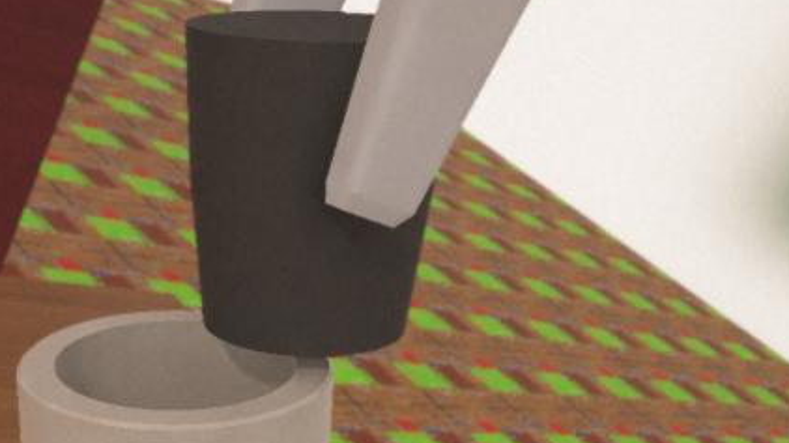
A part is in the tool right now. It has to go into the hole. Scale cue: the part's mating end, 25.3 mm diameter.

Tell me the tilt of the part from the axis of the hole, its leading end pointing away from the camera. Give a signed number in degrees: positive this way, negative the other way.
-1.7

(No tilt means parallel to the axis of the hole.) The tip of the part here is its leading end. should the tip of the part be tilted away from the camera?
yes

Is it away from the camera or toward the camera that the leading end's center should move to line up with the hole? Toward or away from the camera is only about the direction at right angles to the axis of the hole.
toward

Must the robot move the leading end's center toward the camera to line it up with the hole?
yes

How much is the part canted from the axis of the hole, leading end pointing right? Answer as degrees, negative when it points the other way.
-1.1
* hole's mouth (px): [175, 362]
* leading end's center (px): [303, 323]
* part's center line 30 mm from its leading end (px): [319, 34]
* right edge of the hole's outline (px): [296, 363]
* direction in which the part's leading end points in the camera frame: [-0.02, 0.91, 0.42]
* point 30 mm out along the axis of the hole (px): [172, 68]
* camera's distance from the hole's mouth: 14.5 cm
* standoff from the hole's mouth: 0.0021 m
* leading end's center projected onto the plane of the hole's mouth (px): [303, 341]
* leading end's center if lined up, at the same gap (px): [175, 343]
